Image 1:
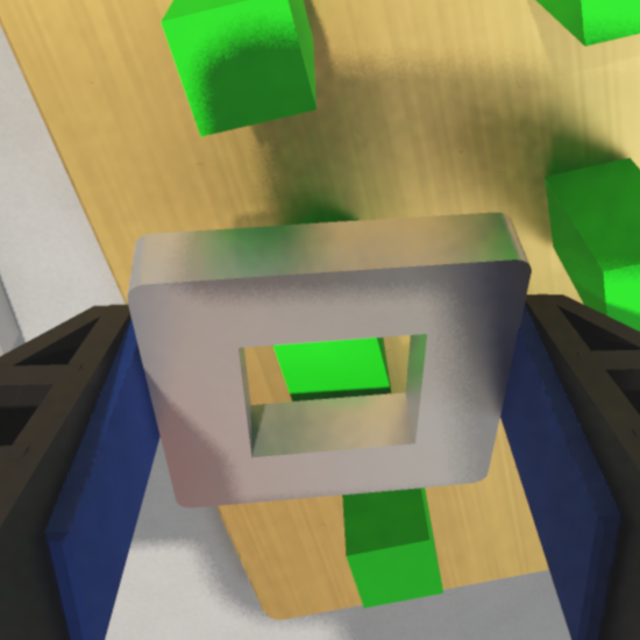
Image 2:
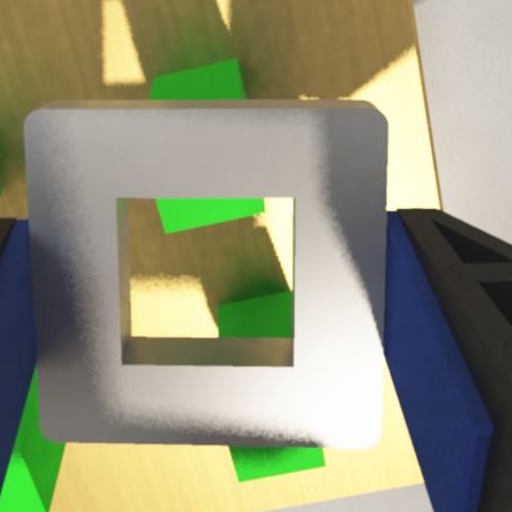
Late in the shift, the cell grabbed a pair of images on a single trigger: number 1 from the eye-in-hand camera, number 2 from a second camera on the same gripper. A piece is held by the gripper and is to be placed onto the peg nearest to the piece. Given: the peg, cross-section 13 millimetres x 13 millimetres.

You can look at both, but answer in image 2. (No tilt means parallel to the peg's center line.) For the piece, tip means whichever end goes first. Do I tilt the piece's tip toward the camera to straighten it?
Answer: Yes.
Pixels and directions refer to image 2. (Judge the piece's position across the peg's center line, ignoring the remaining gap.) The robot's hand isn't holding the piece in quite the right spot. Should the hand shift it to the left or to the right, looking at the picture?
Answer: It should shift it to the left.
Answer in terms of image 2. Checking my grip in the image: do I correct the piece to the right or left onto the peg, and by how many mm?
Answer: Left, 1.1 mm
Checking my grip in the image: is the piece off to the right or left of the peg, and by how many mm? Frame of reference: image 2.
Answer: Right, 1.1 mm
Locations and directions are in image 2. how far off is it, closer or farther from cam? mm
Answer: farther, 8.4 mm
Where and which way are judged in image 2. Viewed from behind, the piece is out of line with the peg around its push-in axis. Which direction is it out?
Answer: Clockwise
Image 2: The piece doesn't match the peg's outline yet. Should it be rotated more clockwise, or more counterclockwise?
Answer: It should be rotated more counterclockwise.
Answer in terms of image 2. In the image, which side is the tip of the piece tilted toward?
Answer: Right
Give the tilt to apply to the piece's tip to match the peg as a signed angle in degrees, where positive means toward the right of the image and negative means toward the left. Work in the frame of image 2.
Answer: -3°
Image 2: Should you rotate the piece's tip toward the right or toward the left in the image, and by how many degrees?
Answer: Toward the left, 3°
